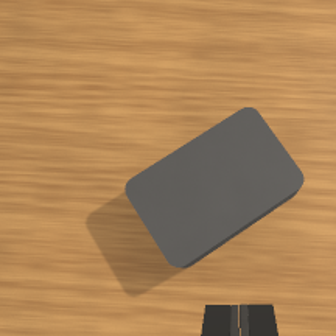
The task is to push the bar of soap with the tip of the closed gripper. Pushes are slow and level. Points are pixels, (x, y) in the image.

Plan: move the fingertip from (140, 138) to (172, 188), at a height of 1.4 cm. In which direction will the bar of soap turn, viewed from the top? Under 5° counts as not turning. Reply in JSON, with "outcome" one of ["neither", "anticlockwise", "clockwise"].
{"outcome": "anticlockwise"}
